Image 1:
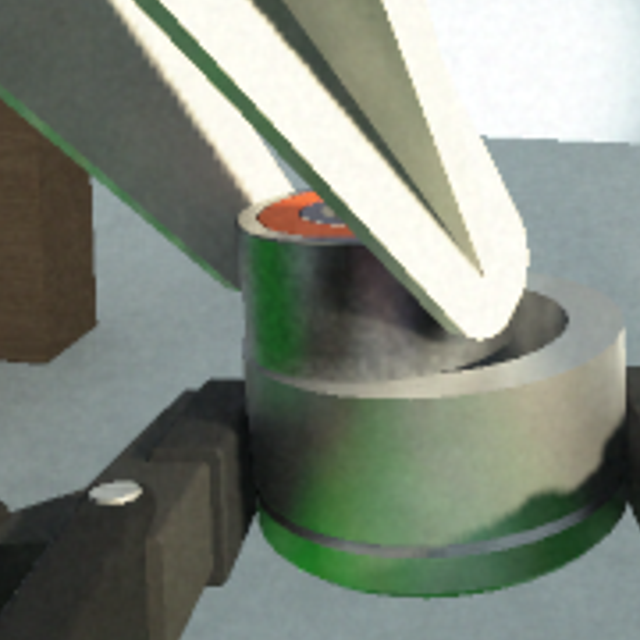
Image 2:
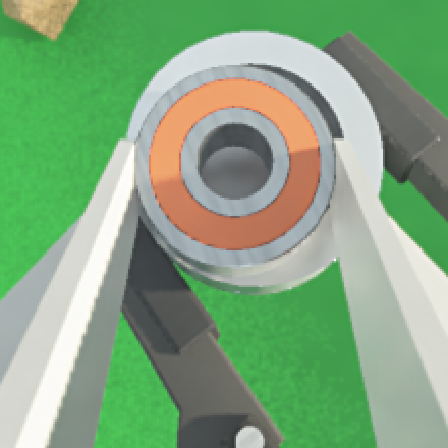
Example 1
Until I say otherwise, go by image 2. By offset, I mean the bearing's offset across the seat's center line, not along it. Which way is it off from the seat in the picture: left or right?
Left
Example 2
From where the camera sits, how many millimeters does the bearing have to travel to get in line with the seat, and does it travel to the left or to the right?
3.6 mm, to the right
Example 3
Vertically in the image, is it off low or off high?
Low
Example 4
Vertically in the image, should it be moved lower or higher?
Higher
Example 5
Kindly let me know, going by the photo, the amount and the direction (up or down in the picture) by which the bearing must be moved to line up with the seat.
Up, 5.7 mm
